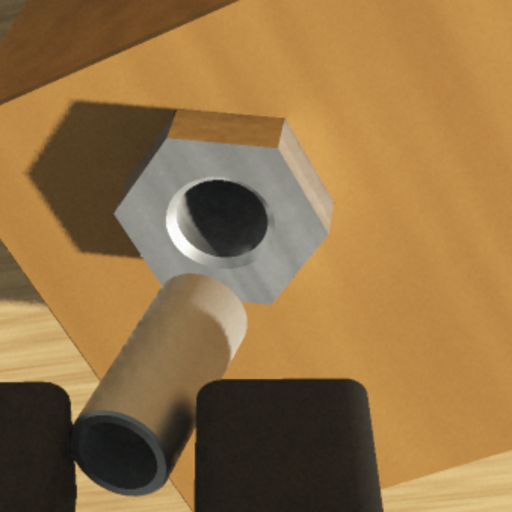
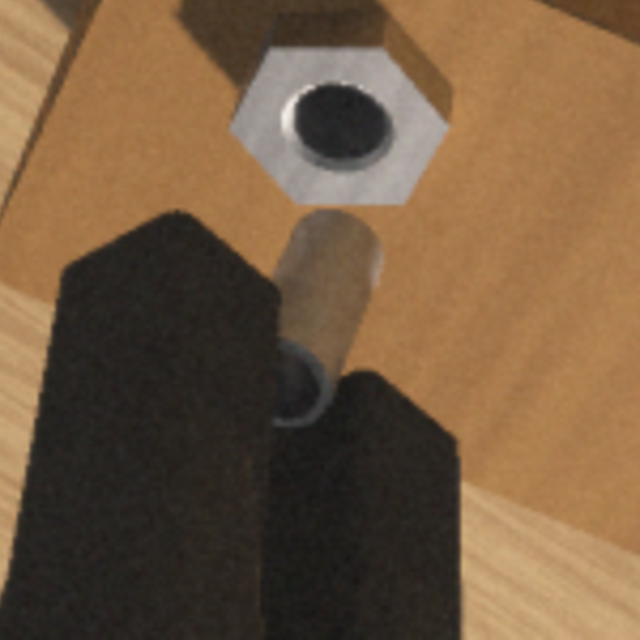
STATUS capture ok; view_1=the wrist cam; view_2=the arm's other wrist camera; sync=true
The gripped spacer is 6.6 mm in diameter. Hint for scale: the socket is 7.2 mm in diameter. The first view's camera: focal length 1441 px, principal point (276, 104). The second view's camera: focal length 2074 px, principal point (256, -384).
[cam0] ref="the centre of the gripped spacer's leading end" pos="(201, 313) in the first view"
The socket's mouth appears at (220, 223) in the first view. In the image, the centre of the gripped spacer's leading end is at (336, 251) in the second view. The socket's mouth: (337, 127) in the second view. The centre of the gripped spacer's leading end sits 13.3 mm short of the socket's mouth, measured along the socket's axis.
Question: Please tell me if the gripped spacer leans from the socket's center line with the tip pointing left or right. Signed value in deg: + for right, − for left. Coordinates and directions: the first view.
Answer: 11
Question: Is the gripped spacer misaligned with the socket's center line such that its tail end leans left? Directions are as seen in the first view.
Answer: yes
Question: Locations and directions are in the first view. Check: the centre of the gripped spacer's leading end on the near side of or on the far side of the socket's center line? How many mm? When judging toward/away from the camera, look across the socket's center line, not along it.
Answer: near side, 2 mm
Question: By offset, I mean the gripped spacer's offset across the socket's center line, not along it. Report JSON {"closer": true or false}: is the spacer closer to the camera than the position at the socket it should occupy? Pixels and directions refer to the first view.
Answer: {"closer": true}
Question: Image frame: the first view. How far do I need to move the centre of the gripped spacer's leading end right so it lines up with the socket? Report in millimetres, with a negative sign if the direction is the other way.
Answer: 0
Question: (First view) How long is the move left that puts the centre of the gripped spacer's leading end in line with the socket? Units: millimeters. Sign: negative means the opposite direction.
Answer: 0
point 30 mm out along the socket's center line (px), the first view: (144, 507)
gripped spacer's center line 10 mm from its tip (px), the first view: (146, 407)
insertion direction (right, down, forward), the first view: [0.12, -0.48, 0.87]
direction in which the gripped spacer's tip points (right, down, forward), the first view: [0.30, -0.46, 0.83]
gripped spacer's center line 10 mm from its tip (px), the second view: (298, 339)
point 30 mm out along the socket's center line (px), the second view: (275, 444)
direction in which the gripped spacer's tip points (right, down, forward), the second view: [0.28, -0.29, 0.92]
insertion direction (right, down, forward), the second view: [0.16, -0.43, 0.89]
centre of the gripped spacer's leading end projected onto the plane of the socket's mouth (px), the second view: (359, 125)
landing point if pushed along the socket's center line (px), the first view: (229, 207)
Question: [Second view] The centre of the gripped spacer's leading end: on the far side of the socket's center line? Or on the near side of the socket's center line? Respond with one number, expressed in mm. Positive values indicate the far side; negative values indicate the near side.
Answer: -1
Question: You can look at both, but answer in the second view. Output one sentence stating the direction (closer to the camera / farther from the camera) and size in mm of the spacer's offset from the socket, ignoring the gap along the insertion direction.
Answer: The spacer is 1 mm closer to the camera.
